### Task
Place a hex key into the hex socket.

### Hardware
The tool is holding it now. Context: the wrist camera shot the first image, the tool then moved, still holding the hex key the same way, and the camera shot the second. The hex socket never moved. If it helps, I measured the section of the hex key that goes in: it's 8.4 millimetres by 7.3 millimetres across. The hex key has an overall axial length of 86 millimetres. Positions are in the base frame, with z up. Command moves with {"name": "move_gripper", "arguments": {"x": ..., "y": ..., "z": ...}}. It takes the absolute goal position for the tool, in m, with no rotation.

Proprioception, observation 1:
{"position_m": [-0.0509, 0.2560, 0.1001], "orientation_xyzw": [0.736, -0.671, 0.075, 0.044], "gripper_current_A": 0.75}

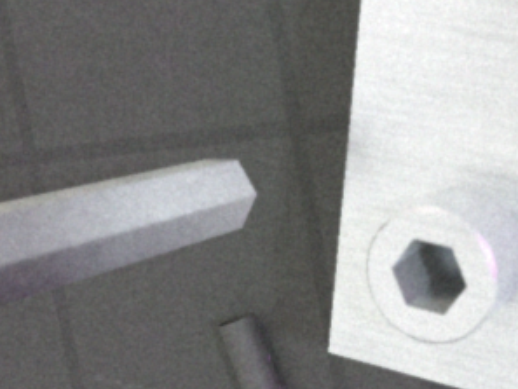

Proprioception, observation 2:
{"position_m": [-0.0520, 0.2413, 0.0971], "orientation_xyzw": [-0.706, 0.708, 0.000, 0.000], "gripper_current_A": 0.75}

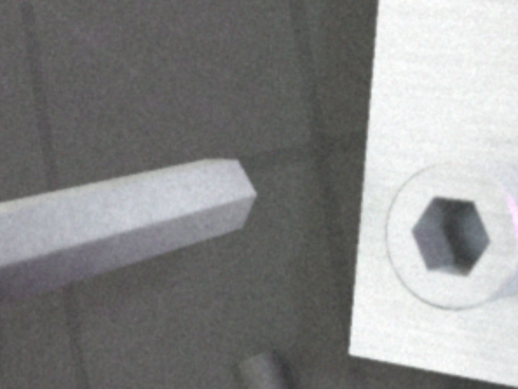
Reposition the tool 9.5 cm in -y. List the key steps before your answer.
Now at [-0.0520, 0.2413, 0.0971]
Move by [0.0000, -0.0950, 0.0000]
x: -0.0520 + 0.0000 = -0.0520
y: 0.2413 - 0.0950 = 0.1463
z: 0.0971 + 0.0000 = 0.0971
Final answer: {"name": "move_gripper", "arguments": {"x": -0.0520, "y": 0.1463, "z": 0.0971}}
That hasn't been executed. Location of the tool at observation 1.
[-0.0509, 0.2560, 0.1001]
